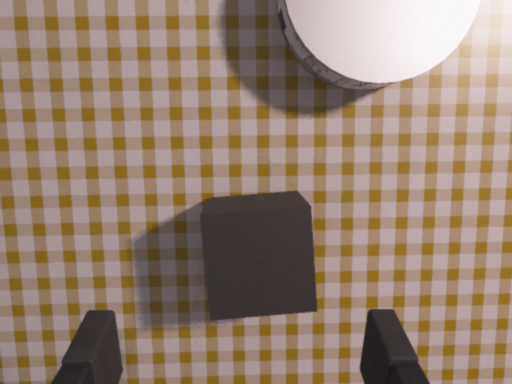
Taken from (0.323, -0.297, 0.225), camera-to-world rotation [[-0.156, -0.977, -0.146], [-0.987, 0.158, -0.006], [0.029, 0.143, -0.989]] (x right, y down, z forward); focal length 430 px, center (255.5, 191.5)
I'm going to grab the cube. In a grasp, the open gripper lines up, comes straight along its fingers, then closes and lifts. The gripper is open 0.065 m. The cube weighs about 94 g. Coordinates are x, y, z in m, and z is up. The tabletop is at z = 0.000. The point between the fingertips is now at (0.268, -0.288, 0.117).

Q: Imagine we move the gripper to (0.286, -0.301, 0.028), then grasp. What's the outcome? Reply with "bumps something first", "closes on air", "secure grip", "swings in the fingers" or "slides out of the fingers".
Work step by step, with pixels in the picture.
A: Open fingertips: (194, 207) and (334, 207)
Their height above the table: 0.028 m
Way in: clear.
The fingers overlap it by 0.022 m from their tips.
Width at the pads: 0.047 m
Once gripped, the pads press on it head-on.
Weight: about 94 g
Center of mass: (257, 249)
The pads can hold that.
Answer: secure grip
